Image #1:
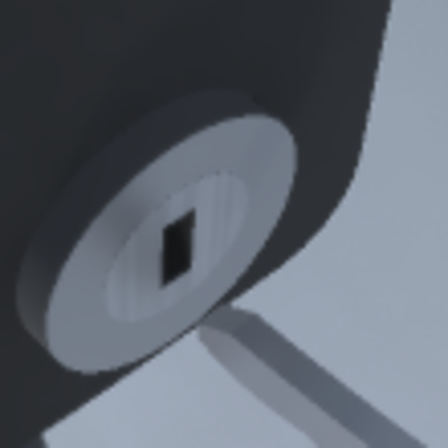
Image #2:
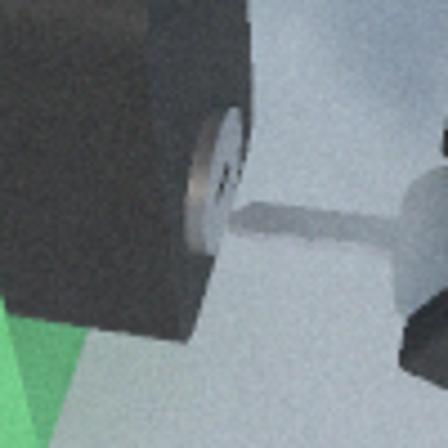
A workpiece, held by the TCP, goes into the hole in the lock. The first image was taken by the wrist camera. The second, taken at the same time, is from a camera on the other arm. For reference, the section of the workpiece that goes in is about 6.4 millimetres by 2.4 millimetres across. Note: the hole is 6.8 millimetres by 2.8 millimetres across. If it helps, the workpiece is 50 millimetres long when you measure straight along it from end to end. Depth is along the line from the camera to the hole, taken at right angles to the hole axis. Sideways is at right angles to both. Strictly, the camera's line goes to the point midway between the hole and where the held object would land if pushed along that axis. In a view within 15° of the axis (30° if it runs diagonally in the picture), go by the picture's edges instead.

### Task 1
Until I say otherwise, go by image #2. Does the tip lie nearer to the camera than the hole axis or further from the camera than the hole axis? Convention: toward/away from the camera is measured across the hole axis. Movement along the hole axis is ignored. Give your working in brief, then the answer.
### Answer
Image #2: tip at (229, 222), hole at (223, 180)
Image #1: tip at (210, 321), hole at (177, 248)
Let g be the gap along the axis, d the offset away from image #2's camera, and s the offset downward in image #2
s ≈ 5.7 mm
In image #2 it looks 1.8 mm out along the axis: 0.98 g + 0.18 d = 1.8
In image #1 it looks 2.2 mm across the axis (down is positive): -0.99 d - 0.15 s = 2.2
Solving: g = 2.4 mm, d = -3.1 mm
Final answer: Nearer

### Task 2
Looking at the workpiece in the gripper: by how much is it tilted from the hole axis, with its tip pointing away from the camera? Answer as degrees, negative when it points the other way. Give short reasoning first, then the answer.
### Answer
If it were straight, the workpiece would be seen about 80° from end-on
It's seen about 82° from end-on
Its rear end leans 82 - 80 = 2° further from the camera, so its tip points nearer to the camera
Final answer: -2

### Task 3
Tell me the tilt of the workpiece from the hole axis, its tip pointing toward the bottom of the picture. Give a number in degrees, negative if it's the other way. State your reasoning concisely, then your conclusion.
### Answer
Tip at (229, 222)
20 mm back along its center line: (371, 239)
If it were straight, that would be at (369, 244)
The difference has a component of 5.4 px toward the top of the picture
At about 7.2 px/mm, that's 5.4 / 7.2 = 0.8 mm
Its rear end leans asin(0.8 / 20) = 2° that way, so its tip points toward the bottom of the picture
Final answer: 2

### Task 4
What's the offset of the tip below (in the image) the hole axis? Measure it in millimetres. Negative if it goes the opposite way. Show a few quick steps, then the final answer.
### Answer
Tip at (229, 222), hole at (223, 180)
Gap along the axis ≈ 2.4 mm
Pushed straight in, it lands at (212, 219)
Its miss has a component of 40.1 px toward the bottom of the picture
Scale that way ≈ 7.1 px/mm
Offset = 40.1 / 7.1 = 5.6 mm
Final answer: 5.6
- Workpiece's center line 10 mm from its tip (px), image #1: (326, 417)
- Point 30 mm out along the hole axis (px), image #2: (431, 213)
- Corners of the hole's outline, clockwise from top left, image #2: (228, 156), (229, 168), (218, 205), (217, 193)
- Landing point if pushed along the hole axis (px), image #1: (184, 297)

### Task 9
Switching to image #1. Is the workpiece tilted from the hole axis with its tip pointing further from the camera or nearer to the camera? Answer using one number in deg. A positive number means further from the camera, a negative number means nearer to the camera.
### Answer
2
